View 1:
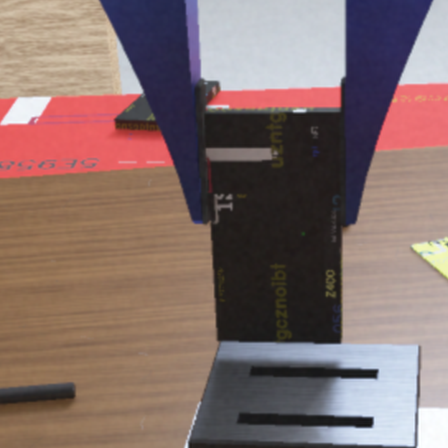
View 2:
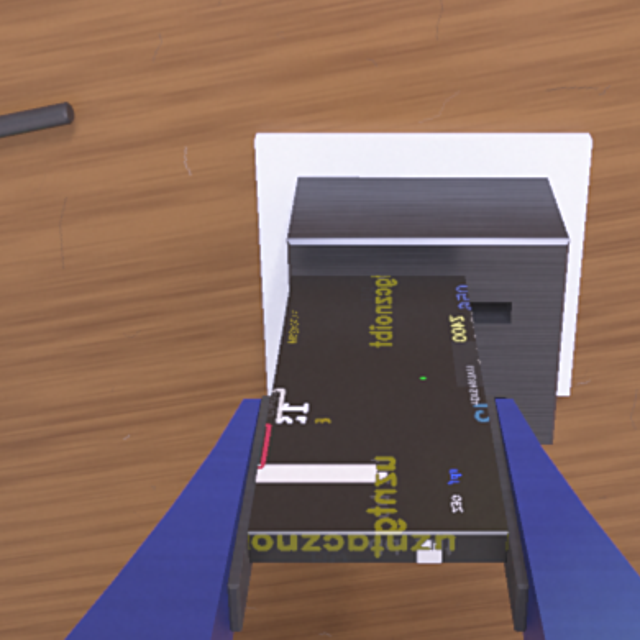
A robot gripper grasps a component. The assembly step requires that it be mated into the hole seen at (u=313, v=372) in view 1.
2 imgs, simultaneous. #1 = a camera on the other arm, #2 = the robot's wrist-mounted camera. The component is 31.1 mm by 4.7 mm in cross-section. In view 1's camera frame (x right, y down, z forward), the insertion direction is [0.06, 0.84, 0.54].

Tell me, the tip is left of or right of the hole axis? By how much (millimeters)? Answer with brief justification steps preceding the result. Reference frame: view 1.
Tip at (279, 339), hole at (313, 372)
Gap along the axis ≈ 4.3 mm
Pushed straight in, it lands at (280, 354)
Its miss has a component of 32.8 px left
Scale that way ≈ 4.02 px/mm
Offset = 32.8 / 4.02 = 8.2 mm
Answer: left, 8.2 mm
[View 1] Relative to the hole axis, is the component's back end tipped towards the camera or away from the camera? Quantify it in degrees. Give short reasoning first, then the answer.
If it were straight, the component would be seen about 62° from end-on
It's seen about 65° from end-on
Its back end leans 65 - 62 = 3° away from the camera, so its tip points towards the camera
Answer: away, 3°
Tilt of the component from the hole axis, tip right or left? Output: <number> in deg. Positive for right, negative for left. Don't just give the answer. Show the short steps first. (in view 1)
Tip at (279, 339)
50 mm back along its center line: (273, 143)
If it were straight, that would be at (271, 147)
The difference has a component of 1.9 px right
At about 4.35 px/mm, that's 1.9 / 4.35 = 0.4 mm
Its back end leans asin(0.4 / 50) = 0° that way
Answer: 0
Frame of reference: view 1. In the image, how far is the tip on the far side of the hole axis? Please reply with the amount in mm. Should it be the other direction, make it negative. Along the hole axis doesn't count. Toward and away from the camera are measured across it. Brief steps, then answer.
View 1: tip at (279, 339), hole at (313, 372)
View 2: tip at (378, 286), hole at (427, 313)
Let g be the gap along the axis, d the offset away from view 1's camera, and s the offset to the right in view 1
s ≈ -8.2 mm
In view 1 it looks 8.6 mm out along the axis: 0.87 g + 0.5 d + 0.01 s = 8.6
In view 2 it looks -5.1 mm out along the axis: 0.6 g - 0.8 d - 0.03 s = -5.1
Solving: g = 4.3 mm, d = 9.9 mm
Answer: 9.9
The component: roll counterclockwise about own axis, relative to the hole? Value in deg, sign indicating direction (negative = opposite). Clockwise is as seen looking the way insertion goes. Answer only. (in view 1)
0
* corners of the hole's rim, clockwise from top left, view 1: (251, 366), (378, 368), (377, 379), (248, 376)
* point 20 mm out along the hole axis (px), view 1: (311, 299)
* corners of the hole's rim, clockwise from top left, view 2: (343, 301), (512, 301), (510, 324), (343, 324)
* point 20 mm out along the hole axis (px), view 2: (433, 387)
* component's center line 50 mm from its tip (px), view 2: (378, 499)
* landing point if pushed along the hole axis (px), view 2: (378, 273)
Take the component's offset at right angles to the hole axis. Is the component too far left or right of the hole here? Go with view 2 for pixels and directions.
left
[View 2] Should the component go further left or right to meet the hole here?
right
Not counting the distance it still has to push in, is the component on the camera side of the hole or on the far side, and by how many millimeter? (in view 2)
On the camera side, 9.2 mm.
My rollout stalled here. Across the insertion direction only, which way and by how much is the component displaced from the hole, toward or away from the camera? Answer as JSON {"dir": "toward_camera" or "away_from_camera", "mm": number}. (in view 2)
{"dir": "toward_camera", "mm": 9.2}
